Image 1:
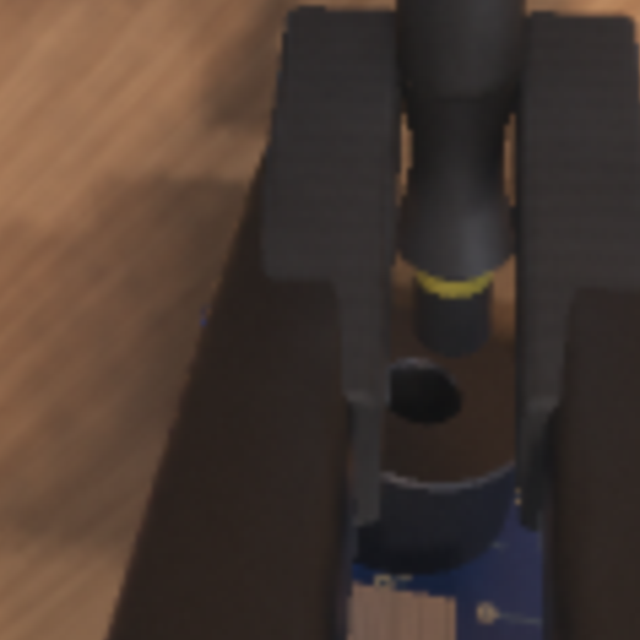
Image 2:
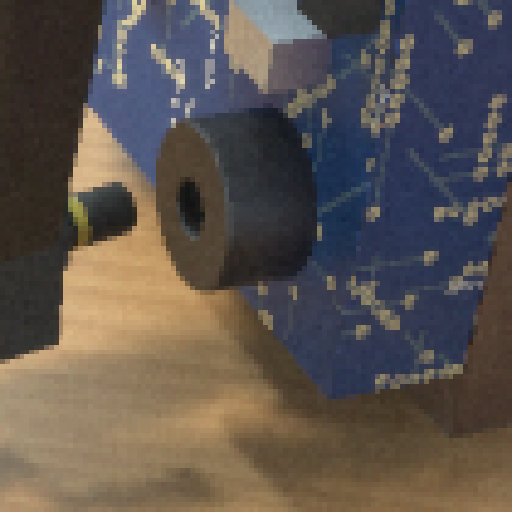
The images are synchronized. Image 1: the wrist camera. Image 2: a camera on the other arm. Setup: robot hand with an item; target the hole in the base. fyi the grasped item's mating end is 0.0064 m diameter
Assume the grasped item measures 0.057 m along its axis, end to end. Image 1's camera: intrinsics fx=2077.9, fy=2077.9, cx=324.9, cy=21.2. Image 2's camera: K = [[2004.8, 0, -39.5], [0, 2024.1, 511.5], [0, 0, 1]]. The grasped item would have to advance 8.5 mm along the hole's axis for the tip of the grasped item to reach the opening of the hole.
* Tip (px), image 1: [452, 331]
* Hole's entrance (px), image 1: [420, 391]
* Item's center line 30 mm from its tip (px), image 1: [459, 41]
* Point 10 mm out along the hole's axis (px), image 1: [443, 309]
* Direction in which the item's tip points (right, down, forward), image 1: [0.02, 0.81, 0.58]
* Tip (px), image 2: [122, 207]
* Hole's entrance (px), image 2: [190, 207]
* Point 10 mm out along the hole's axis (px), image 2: [114, 220]
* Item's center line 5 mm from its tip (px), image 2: [87, 218]
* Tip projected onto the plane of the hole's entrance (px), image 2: [187, 197]
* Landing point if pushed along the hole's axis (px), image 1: [432, 400]

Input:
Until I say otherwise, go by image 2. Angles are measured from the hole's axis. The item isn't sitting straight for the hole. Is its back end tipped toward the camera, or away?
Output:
Toward

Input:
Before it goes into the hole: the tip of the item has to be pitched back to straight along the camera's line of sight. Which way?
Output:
Toward the lens

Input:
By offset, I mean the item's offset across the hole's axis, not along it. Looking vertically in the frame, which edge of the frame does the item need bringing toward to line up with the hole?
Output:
The bottom edge
